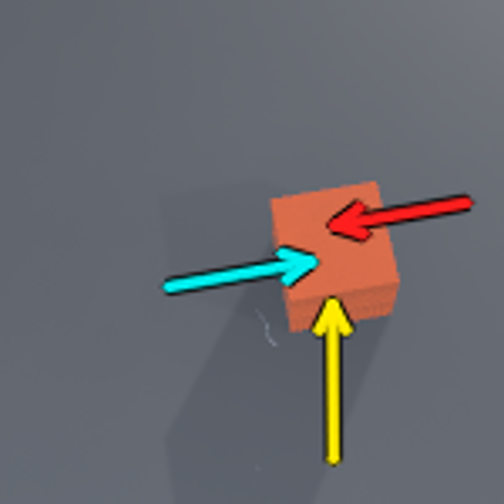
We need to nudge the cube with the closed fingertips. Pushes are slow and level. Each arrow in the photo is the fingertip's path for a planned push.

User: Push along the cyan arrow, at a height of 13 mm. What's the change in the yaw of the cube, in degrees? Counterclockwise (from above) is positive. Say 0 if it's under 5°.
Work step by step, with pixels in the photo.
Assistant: The push goes from [168, 286] to [310, 261].
In the photo, it goes mostly right.
The center of mass is at [332, 258].
The push's line passes through the center of mass.
Pushing right, through the center of mass, slides it with almost no turn.
Answer: 0
